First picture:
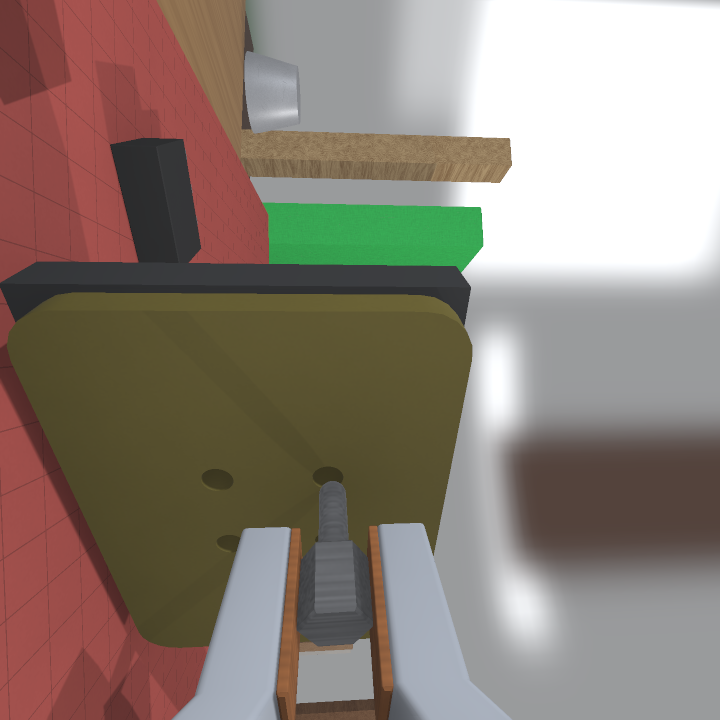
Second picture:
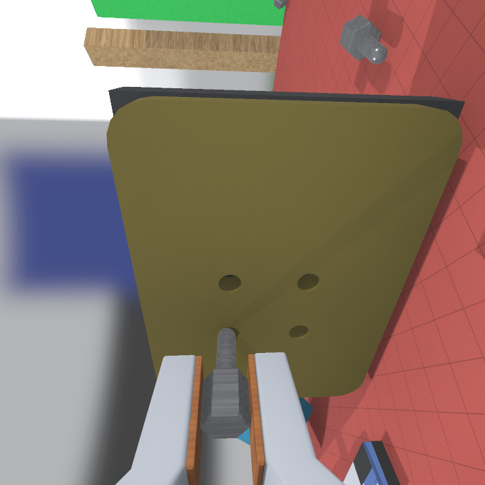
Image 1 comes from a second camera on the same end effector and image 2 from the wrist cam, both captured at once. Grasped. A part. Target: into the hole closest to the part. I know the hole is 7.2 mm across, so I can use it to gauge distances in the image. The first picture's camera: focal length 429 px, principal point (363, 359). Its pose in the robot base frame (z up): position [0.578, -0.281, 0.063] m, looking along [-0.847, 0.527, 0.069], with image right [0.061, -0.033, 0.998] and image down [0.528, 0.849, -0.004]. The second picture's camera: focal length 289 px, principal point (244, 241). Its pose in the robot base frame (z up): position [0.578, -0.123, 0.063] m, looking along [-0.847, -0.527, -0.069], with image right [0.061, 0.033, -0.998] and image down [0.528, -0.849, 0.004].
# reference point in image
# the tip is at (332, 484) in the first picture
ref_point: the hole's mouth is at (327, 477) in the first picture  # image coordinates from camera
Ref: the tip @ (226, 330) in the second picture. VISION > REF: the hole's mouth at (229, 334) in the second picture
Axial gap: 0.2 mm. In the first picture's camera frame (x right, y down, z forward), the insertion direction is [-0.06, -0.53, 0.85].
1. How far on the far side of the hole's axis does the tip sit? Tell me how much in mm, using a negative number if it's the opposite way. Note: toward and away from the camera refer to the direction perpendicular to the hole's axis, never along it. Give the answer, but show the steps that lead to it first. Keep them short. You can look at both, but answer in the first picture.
The first picture: tip at (332, 484), hole at (327, 477)
The second picture: tip at (226, 330), hole at (229, 334)
Let g be the gap along the axis, d the offset away from the first picture's camera, and s the offset to the right in the first picture
s ≈ 1.1 mm
In the first picture it looks 1.6 mm out along the axis: 0.73 g + 0.68 d = 1.6
In the second picture it looks -1.3 mm out along the axis: 0.76 g - 0.65 d - 0.02 s = -1.3
Solving: g = 0.2 mm, d = 2.2 mm
Answer: 2.2

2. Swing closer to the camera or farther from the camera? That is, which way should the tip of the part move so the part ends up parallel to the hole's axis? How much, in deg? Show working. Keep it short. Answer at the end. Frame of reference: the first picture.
Tip at (332, 484)
30 mm back along its center line: (335, 617)
If it were straight, that would be at (332, 617)
The difference has a component of 0.1 px farther from the camera
At about 3.04 px/mm, that's 0.1 / 3.04 = 0.0 mm
Its rear end leans asin(0.0 / 30) = 0° that way
Answer: 0°
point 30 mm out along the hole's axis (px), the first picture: (326, 610)
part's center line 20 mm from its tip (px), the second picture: (225, 384)
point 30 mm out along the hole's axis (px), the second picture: (231, 423)
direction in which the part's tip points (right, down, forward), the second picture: [-0.04, -0.53, 0.85]
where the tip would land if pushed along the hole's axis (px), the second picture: (226, 330)
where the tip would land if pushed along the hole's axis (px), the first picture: (332, 484)
